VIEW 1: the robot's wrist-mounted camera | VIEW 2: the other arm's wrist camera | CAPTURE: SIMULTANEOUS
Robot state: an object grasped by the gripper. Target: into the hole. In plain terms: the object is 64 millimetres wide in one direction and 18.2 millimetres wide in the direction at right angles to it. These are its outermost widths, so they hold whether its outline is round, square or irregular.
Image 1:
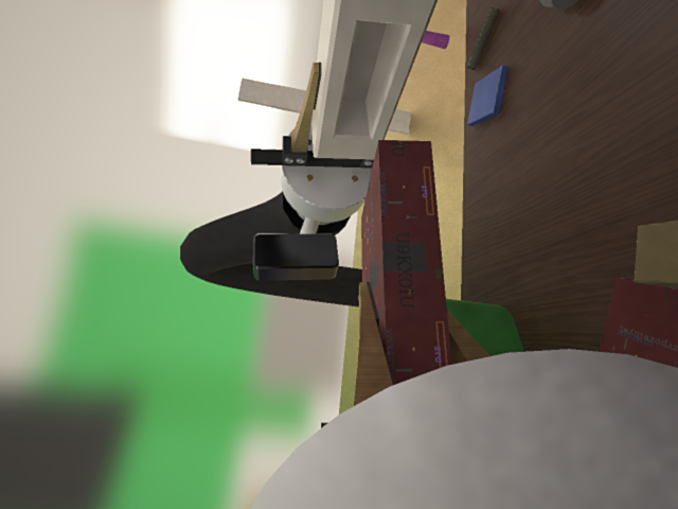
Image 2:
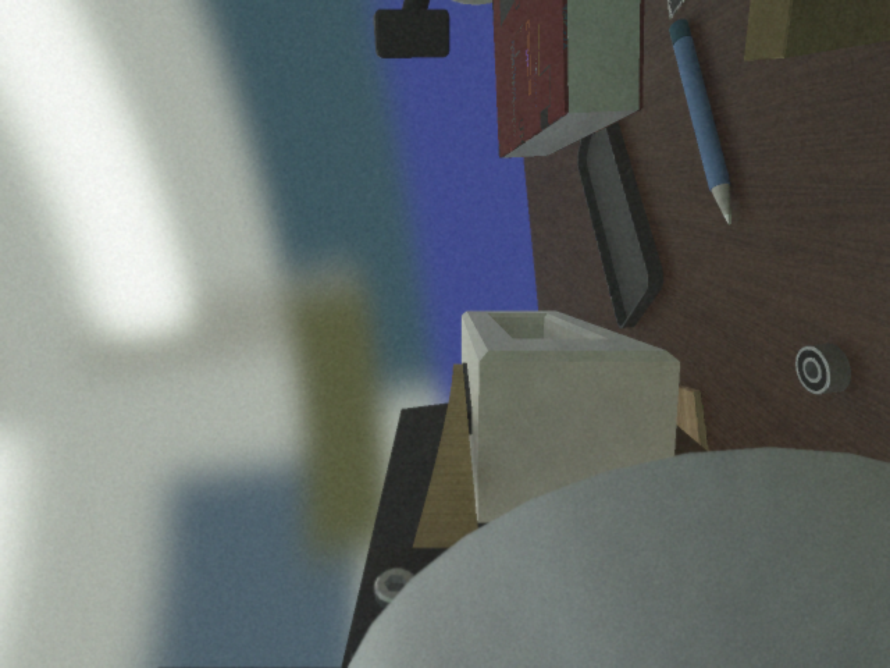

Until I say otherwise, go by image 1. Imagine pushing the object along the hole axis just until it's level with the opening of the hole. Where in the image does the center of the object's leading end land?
[375, 92]
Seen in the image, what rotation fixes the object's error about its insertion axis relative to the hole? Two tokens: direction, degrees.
clockwise 6.6
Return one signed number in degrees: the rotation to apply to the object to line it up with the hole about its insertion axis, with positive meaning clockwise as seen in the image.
6.6
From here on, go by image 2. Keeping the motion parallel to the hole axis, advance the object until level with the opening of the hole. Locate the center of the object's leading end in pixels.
[550, 323]
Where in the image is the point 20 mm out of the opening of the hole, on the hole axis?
[535, 256]
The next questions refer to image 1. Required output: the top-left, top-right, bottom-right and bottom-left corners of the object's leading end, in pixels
[378, 139], [431, 140], [396, 218], [361, 217]
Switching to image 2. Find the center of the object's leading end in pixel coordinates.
[555, 139]
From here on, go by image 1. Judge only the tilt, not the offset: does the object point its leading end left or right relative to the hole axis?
right
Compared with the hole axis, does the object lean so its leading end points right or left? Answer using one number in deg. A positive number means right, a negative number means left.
5.1
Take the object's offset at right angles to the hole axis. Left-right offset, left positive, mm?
-4.3 mm
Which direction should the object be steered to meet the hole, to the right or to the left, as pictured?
It should be steered to the left.
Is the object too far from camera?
Yes
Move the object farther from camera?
No
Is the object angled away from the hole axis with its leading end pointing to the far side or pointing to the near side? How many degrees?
2.9° to the near side
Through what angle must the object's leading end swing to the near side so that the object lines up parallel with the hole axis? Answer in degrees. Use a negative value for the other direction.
-2.9
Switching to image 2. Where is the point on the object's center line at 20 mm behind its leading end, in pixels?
[553, 63]
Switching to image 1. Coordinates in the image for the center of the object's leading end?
[389, 186]
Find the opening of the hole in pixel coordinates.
[365, 90]
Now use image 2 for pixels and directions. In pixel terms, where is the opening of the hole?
[533, 323]
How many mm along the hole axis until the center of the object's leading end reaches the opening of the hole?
53.0 mm
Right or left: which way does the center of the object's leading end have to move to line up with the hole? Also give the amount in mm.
4.9 mm left
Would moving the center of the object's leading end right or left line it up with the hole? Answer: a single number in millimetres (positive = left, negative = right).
4.9
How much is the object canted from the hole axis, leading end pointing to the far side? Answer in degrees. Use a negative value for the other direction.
5.1
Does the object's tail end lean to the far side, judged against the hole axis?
no
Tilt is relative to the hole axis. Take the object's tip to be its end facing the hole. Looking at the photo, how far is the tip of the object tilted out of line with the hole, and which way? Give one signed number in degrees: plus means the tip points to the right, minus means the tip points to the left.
2.9°
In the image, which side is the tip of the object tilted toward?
Right
